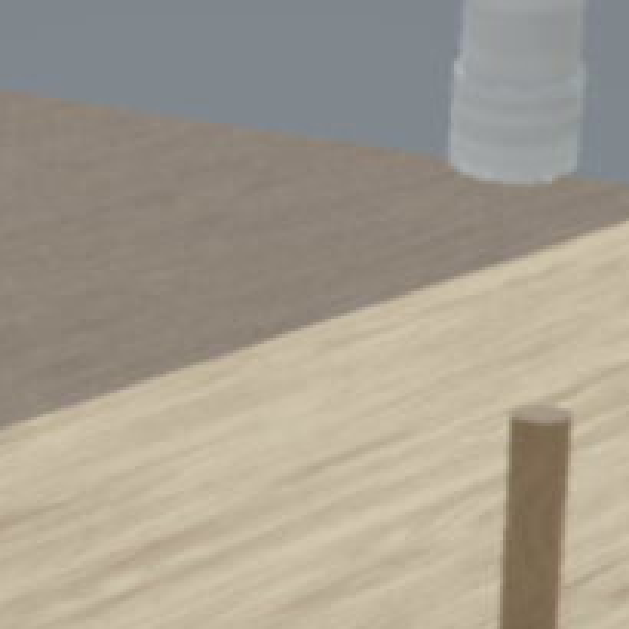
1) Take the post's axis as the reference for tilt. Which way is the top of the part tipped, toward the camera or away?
toward
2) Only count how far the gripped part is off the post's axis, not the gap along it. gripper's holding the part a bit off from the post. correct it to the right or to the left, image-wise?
to the right
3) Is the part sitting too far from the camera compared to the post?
No
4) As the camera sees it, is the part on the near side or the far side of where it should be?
the near side
